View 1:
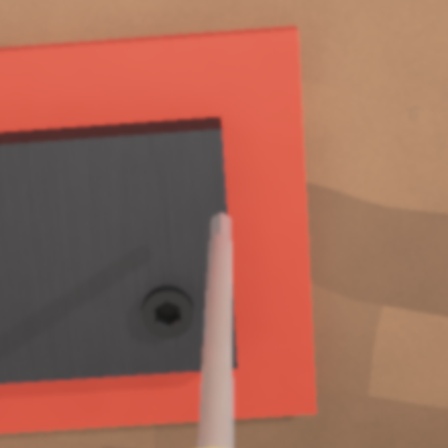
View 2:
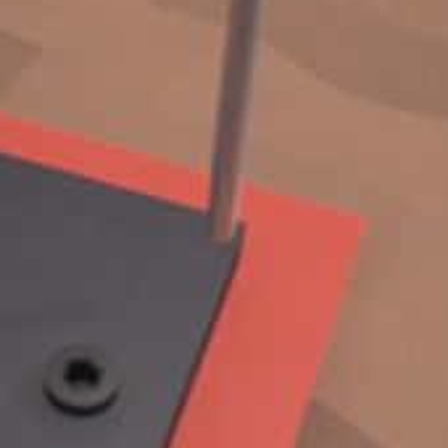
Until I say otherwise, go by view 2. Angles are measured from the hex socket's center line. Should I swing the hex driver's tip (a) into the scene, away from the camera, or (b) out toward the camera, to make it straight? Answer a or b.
a

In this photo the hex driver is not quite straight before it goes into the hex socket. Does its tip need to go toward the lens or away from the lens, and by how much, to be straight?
Away from the lens, 3°

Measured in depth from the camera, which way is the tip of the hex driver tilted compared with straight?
Toward the camera

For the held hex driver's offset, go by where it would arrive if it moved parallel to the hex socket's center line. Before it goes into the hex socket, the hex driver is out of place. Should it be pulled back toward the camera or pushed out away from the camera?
Pulled back

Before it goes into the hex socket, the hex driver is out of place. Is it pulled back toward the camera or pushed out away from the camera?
Pushed out

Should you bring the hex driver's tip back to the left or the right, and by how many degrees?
The left, 2°

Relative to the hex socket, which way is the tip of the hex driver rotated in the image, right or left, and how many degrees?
Right, 2 degrees

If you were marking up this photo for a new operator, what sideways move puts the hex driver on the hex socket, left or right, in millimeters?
Left, 12.3 mm

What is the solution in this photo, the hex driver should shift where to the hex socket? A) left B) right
A

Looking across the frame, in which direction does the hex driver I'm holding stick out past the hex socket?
To the right.
